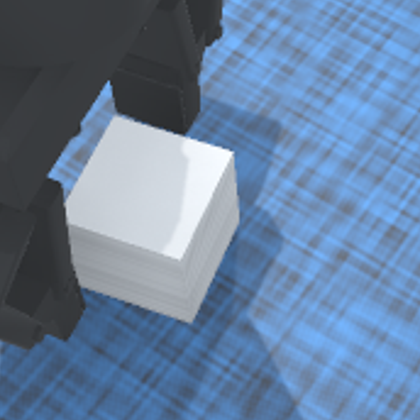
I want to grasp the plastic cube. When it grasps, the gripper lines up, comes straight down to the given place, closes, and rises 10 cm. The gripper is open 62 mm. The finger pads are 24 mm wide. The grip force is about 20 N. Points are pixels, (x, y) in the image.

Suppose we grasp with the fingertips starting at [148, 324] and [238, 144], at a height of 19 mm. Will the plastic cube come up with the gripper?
Yes.
